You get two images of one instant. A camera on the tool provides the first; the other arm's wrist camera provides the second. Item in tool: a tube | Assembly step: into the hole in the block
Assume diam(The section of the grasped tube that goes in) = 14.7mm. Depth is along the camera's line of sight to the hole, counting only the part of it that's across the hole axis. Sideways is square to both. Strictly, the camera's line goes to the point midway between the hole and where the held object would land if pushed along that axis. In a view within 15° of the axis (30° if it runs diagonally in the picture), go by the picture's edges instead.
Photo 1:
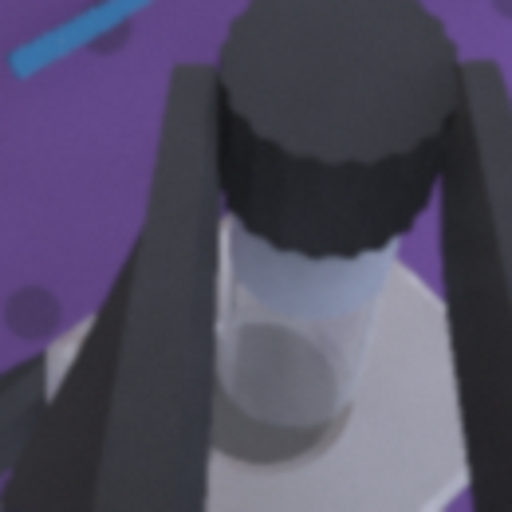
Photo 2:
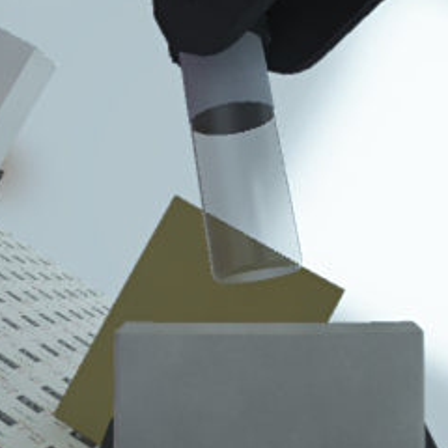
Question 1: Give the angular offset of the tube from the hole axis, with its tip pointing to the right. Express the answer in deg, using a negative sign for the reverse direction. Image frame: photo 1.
8

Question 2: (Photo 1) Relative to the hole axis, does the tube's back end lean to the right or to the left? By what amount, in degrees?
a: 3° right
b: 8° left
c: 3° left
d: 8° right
b

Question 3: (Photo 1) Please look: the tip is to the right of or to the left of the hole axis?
Right

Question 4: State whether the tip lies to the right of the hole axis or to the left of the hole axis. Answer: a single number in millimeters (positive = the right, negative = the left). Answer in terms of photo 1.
1.6

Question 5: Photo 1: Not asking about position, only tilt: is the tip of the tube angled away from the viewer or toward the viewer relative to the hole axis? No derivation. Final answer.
Toward

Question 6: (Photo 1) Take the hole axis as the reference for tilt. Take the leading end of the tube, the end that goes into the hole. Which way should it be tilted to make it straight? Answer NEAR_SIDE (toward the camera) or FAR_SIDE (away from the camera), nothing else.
FAR_SIDE
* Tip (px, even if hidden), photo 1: (289, 370)
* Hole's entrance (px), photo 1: (262, 389)
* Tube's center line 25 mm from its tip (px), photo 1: (309, 258)
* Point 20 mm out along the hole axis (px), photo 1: (289, 337)
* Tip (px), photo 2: (259, 275)
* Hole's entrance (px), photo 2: (252, 323)
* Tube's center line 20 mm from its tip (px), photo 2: (239, 157)
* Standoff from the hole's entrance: 7.8 mm
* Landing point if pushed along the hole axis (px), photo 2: (259, 323)
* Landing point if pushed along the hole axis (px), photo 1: (279, 388)
